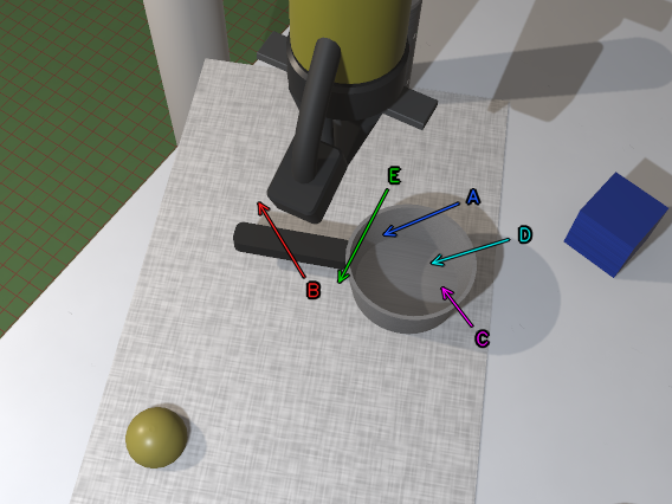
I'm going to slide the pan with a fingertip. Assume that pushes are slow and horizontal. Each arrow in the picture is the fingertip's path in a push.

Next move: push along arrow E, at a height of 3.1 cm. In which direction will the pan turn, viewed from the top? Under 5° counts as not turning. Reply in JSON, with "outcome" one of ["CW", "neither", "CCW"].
{"outcome": "CCW"}
